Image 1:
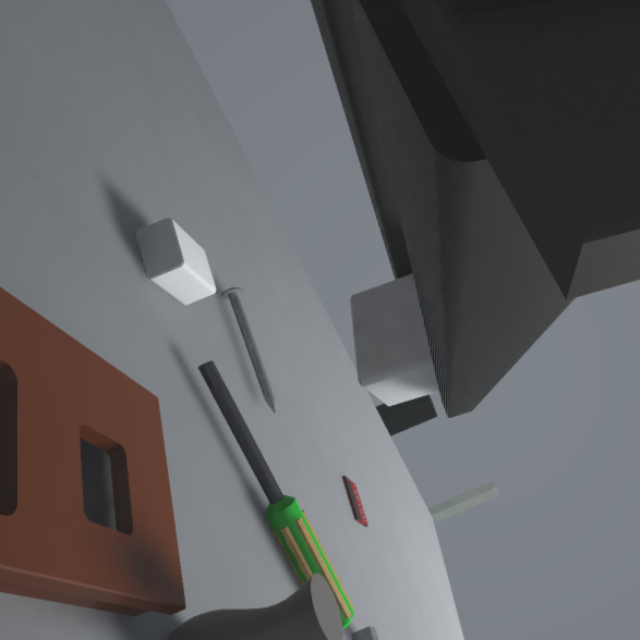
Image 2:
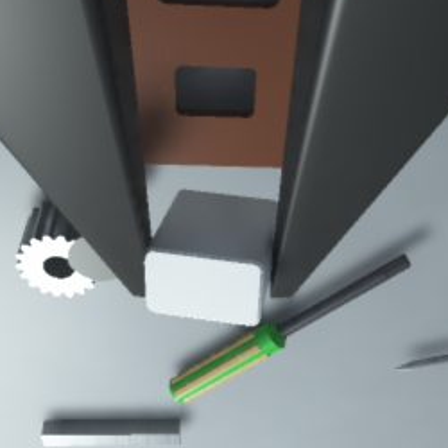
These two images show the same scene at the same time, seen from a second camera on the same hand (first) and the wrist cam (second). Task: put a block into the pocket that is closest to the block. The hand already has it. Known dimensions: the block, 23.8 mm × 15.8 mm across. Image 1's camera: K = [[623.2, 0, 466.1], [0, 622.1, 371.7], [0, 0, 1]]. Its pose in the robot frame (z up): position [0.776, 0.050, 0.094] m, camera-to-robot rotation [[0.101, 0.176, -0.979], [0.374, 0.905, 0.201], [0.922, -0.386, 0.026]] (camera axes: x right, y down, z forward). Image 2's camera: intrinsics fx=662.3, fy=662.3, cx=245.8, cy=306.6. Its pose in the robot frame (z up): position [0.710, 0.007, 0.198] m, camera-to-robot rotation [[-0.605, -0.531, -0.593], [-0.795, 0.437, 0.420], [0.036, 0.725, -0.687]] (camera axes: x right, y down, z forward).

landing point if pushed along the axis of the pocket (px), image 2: (223, 81)

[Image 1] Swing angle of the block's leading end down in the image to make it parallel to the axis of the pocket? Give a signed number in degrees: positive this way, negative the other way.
4
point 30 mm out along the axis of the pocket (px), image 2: (216, 147)
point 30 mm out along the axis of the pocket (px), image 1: (227, 429)
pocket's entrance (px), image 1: (106, 479)

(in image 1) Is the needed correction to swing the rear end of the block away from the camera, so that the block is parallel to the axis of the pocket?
yes

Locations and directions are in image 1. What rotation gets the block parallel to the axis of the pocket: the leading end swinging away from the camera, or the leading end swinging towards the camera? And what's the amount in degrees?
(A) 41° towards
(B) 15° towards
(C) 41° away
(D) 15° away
B
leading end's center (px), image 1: (368, 351)
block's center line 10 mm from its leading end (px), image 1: (408, 338)
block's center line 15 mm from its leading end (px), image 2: (214, 257)

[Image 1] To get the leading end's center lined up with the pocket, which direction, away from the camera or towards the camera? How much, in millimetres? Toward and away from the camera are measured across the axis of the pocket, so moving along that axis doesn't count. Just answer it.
2 mm away

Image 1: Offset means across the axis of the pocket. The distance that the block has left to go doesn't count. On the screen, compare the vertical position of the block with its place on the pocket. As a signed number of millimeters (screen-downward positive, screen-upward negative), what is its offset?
-4 mm

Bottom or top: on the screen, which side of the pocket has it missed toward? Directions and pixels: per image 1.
top
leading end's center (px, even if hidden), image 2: (227, 224)
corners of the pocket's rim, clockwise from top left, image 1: (78, 421), (125, 446), (134, 537), (84, 519)
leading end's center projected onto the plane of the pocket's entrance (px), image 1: (94, 465)
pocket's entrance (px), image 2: (215, 92)
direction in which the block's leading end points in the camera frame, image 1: [-0.93, 0.29, 0.22]
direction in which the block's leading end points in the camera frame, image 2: [0.16, -0.58, 0.80]

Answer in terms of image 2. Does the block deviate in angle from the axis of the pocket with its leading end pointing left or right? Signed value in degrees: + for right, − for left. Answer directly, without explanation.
11
